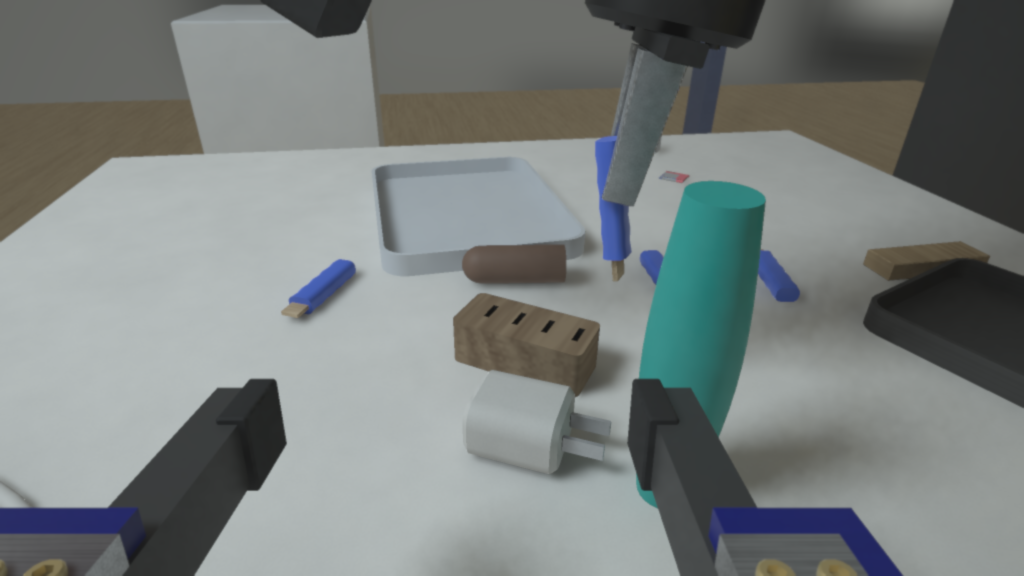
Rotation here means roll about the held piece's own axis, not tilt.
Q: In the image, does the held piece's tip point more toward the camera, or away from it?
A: away
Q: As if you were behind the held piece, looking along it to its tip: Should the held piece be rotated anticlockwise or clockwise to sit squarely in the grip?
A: anticlockwise
